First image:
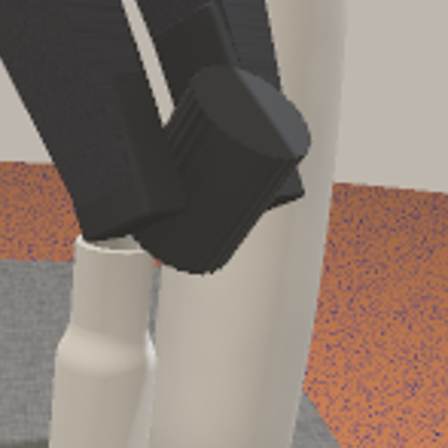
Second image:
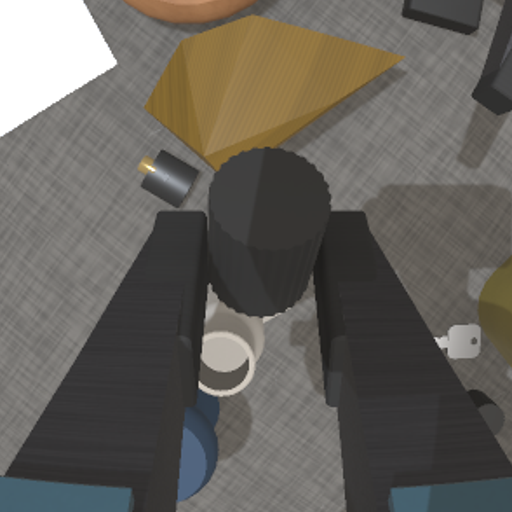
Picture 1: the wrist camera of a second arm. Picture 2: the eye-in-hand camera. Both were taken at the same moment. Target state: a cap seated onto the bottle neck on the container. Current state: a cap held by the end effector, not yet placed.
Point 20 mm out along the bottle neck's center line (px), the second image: [215, 393]
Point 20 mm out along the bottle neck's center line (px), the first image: [122, 132]
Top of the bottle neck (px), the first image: [115, 241]
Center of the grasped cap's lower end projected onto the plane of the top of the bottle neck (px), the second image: [258, 264]
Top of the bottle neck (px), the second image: [220, 364]
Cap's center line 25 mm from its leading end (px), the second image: [269, 200]
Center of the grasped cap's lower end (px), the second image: [258, 270]
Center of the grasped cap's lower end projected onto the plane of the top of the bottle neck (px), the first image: [171, 277]

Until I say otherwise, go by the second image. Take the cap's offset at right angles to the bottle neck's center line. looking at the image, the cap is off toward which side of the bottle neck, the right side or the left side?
the right side

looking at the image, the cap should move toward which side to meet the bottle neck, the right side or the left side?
the left side

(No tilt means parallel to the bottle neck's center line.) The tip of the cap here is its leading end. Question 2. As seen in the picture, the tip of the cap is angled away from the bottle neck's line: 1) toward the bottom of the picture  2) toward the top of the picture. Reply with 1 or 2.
1

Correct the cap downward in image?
Yes

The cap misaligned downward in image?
No
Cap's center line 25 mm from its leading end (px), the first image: [249, 116]

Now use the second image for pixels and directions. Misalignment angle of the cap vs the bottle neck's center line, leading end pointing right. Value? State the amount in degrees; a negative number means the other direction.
-4

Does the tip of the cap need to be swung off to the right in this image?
Yes.
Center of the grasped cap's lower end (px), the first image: [176, 227]

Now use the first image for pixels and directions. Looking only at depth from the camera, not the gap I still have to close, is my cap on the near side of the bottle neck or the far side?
It's on the near side.

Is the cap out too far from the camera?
No
